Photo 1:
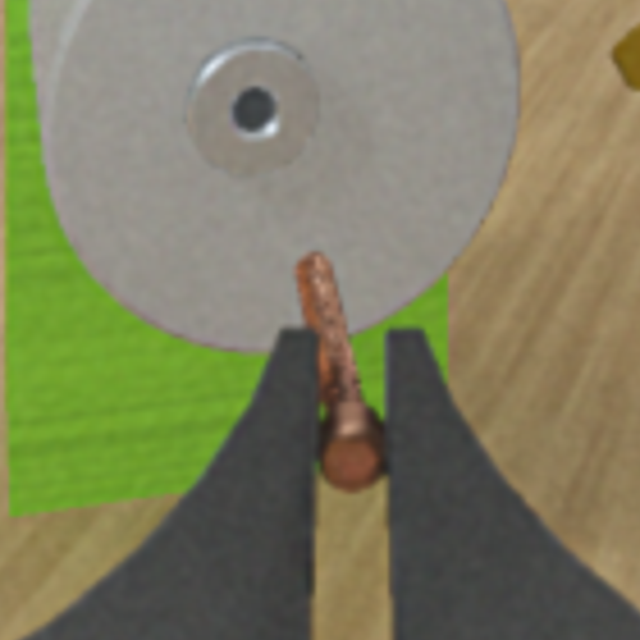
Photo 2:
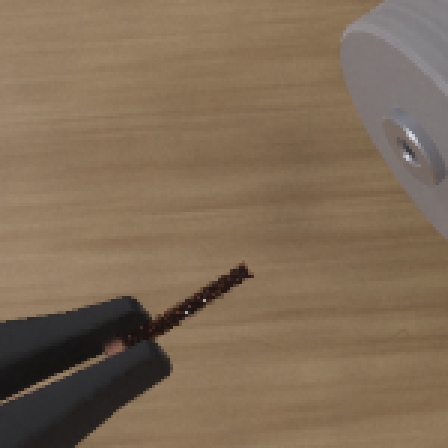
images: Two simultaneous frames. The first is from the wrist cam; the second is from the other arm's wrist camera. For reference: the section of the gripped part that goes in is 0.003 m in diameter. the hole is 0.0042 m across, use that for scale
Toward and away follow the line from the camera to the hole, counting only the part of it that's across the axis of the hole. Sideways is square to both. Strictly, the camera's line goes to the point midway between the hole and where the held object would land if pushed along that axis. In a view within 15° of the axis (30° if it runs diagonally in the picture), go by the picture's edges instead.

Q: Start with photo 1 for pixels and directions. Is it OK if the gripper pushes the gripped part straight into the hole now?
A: No. Swing the gripped part's back end 6° to the right, pivoting on its tip. Shift the gripped part 0.7 mm to the right and 0.6 mm nearer to the camera. Then push it straight in.
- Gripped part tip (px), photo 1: x=313, y=268
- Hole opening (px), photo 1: x=255, y=112
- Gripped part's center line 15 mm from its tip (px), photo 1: x=339, y=388
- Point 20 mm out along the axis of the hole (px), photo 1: x=296, y=207
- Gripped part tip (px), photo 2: x=248, y=268
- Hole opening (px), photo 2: x=407, y=152
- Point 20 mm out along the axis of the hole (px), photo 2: x=298, y=232
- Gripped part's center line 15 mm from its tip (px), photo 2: x=157, y=327
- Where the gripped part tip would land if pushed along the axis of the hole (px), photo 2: x=406, y=153
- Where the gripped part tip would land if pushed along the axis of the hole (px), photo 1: x=250, y=121

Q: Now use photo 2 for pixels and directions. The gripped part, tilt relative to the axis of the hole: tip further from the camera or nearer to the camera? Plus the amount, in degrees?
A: 5° nearer
